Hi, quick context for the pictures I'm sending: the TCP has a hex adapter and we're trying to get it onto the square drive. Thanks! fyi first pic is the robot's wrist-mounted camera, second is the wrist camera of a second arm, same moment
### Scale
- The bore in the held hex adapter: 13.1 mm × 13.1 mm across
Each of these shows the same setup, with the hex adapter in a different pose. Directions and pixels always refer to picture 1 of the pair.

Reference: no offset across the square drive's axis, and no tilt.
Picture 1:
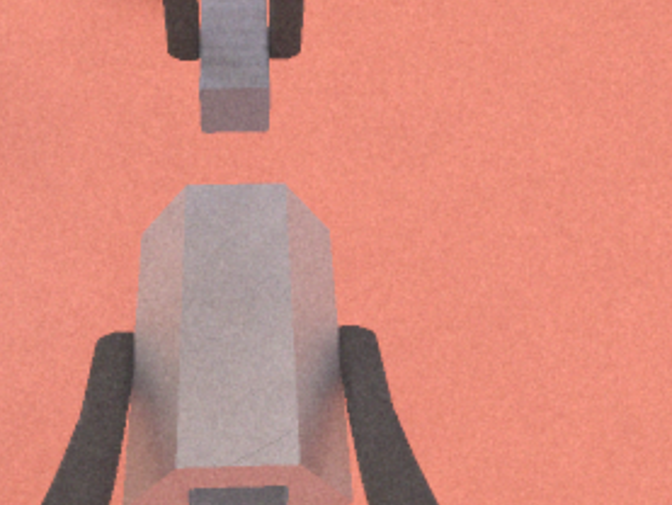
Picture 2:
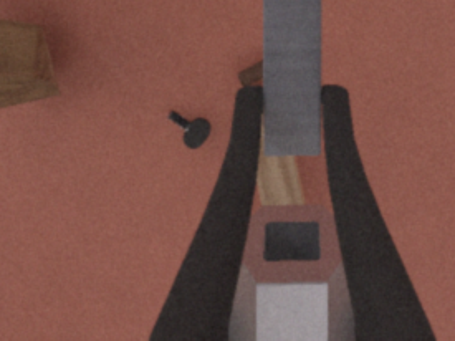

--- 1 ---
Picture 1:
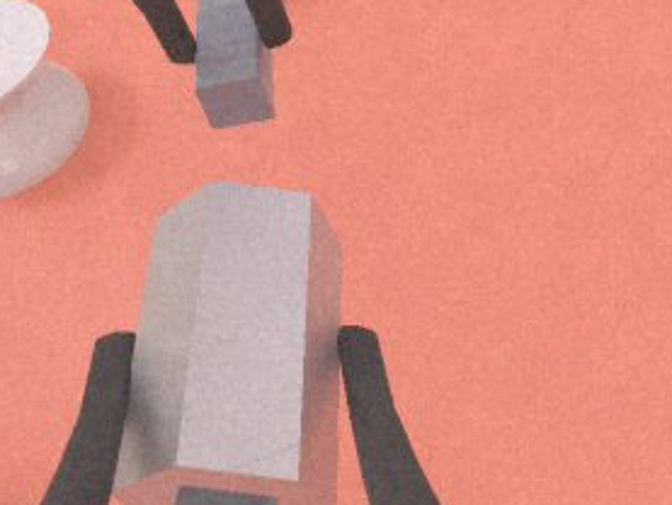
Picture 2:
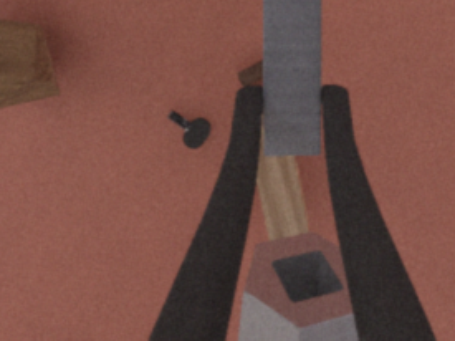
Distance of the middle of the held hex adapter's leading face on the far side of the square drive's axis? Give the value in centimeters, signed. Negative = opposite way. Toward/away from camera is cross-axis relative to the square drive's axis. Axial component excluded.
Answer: -0.50
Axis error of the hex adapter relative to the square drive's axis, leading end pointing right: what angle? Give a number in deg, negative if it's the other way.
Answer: 6
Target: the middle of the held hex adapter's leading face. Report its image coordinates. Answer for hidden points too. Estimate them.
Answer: x=250, y=229
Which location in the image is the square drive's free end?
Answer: x=235, y=104
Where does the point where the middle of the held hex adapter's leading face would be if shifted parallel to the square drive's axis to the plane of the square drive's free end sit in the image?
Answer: x=247, y=86
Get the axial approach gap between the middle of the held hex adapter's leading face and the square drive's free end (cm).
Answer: 3.04 cm

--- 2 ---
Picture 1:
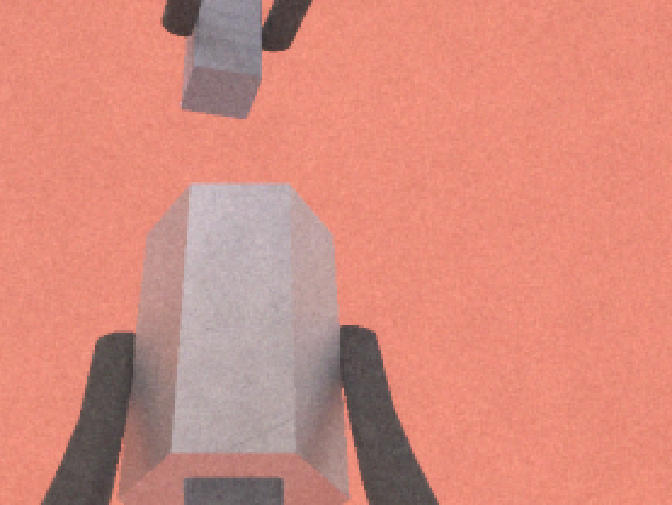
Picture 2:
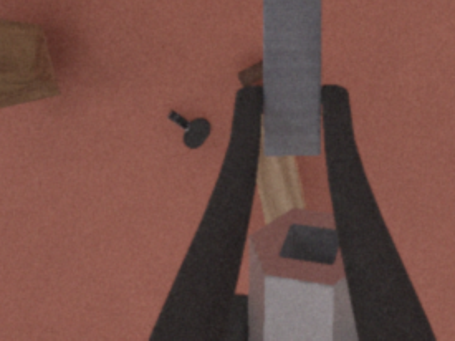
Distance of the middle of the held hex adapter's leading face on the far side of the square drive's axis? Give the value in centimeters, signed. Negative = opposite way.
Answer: 0.28
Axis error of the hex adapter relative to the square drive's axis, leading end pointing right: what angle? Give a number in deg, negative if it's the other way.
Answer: 0
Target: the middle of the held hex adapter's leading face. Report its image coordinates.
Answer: x=240, y=233
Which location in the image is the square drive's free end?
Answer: x=220, y=93
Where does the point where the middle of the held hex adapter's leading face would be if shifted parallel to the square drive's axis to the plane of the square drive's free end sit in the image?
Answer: x=242, y=103
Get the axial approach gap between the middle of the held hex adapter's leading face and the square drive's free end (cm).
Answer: 2.72 cm

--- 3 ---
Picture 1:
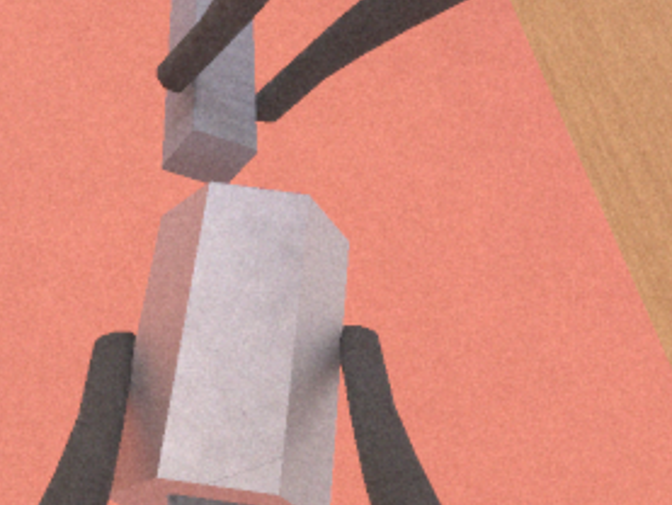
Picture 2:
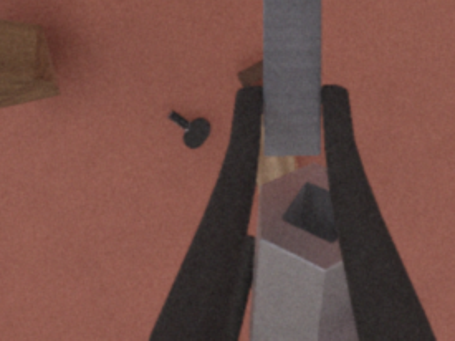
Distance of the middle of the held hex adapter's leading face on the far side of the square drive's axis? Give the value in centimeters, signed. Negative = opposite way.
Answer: -0.12
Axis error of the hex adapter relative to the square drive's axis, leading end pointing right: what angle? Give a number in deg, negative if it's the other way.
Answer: 9
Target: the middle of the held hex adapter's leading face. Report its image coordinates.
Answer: x=255, y=227
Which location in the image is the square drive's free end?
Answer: x=209, y=159
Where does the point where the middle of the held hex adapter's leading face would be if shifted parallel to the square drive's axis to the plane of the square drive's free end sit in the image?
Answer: x=253, y=155
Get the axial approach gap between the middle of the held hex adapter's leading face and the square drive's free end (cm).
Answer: 1.43 cm

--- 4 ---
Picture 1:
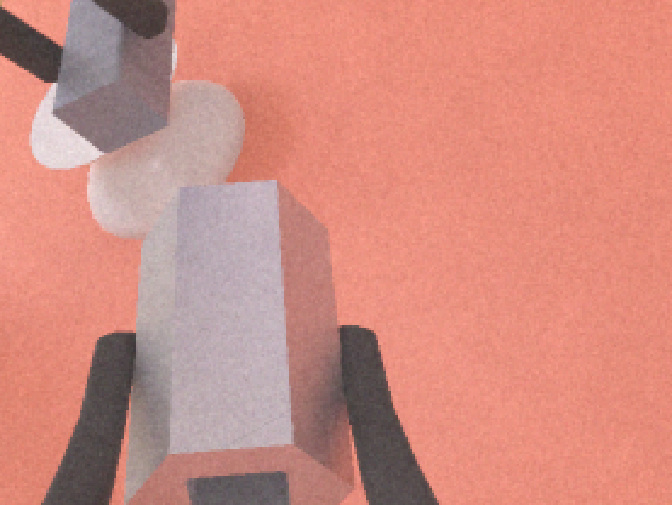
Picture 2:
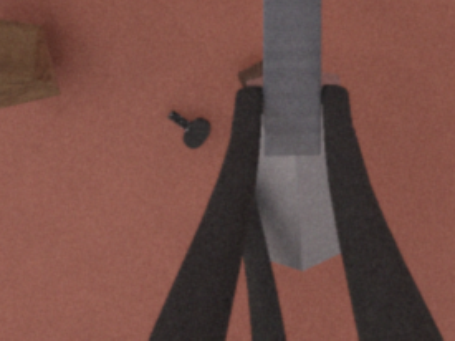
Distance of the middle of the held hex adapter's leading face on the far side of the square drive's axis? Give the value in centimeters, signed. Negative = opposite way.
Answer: 2.48
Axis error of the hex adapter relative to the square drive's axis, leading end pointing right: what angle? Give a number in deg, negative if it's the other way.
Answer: -1
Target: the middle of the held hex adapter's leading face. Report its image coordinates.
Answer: x=234, y=234
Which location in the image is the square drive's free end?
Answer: x=110, y=118
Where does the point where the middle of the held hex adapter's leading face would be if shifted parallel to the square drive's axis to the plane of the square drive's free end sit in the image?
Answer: x=234, y=216
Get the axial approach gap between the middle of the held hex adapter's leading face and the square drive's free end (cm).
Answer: 0.35 cm

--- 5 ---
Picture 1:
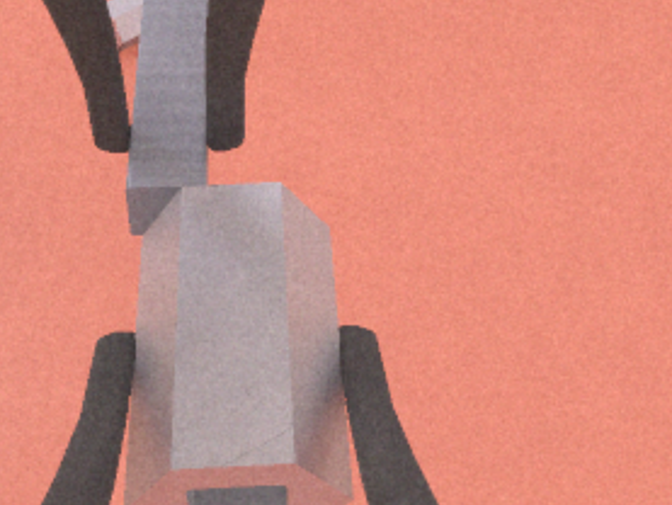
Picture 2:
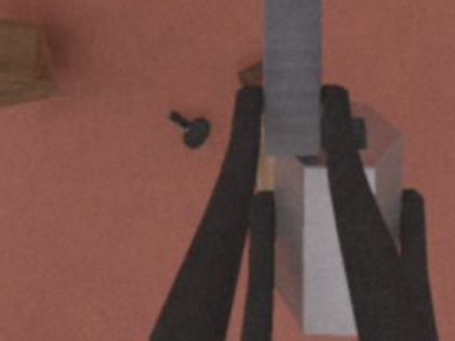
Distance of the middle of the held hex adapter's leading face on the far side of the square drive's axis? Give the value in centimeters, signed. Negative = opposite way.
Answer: 0.40
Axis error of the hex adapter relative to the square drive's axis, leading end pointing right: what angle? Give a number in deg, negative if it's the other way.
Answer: 0
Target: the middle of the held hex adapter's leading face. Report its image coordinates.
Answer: x=236, y=230
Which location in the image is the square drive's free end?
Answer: x=167, y=211
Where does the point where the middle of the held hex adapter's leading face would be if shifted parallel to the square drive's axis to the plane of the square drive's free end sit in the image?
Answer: x=236, y=226
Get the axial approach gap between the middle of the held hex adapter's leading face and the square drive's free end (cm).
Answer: 0.08 cm
